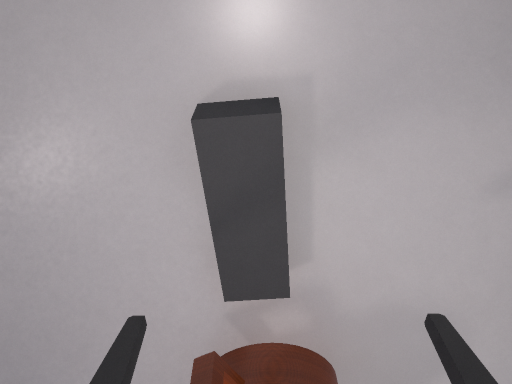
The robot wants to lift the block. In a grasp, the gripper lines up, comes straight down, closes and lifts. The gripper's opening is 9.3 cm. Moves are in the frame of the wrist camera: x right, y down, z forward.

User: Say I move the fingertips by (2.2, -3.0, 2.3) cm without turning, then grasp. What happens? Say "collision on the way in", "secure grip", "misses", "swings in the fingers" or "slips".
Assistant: collision on the way in

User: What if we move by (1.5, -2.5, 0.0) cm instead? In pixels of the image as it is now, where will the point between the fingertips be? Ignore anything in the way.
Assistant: (331, 244)

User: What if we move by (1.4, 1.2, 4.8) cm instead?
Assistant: (308, 309)
